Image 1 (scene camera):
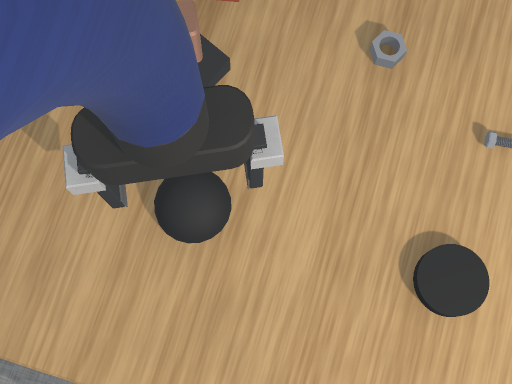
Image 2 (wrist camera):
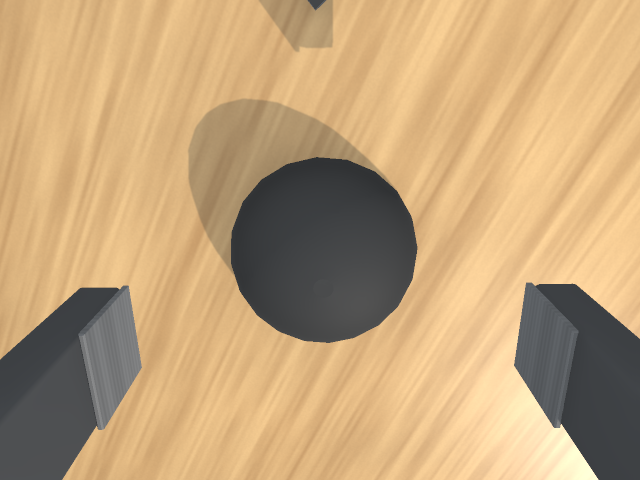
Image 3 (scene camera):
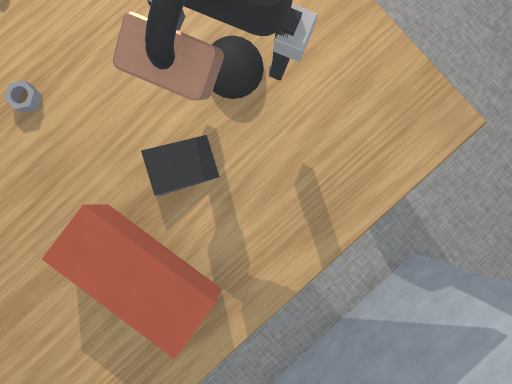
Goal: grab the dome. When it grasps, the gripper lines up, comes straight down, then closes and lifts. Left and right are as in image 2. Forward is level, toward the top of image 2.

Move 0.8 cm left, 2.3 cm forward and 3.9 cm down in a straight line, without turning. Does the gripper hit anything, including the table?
No
